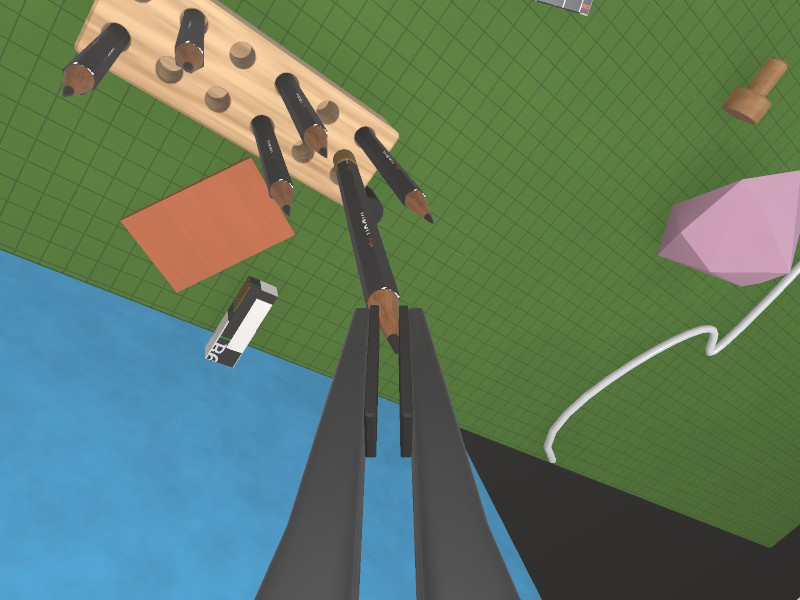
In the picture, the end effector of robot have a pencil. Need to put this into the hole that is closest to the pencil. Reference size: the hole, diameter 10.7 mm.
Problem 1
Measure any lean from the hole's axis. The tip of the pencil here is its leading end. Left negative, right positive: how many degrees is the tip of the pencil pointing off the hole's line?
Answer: 6°
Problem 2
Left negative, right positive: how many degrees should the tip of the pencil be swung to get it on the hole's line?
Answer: -6°
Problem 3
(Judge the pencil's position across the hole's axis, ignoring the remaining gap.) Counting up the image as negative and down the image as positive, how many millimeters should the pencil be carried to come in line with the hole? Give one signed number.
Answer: -7 mm
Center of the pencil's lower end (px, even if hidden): (343, 159)
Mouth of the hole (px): (327, 112)
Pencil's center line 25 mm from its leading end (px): (349, 181)
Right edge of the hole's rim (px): (339, 112)
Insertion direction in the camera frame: [-0.28, -0.52, 0.81]
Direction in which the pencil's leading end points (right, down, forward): [-0.17, -0.54, 0.83]
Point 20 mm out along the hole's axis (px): (335, 124)
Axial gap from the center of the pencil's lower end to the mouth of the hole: 45 mm
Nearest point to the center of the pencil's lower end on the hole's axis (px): (347, 141)
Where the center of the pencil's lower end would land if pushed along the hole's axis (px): (324, 128)
